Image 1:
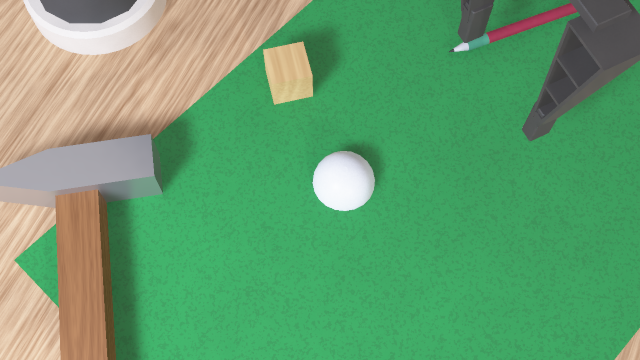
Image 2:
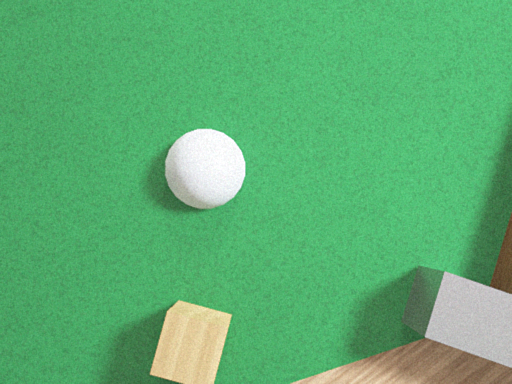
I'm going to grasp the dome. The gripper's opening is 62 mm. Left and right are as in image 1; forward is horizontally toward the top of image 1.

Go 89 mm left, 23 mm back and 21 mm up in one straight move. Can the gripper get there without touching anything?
Yes.
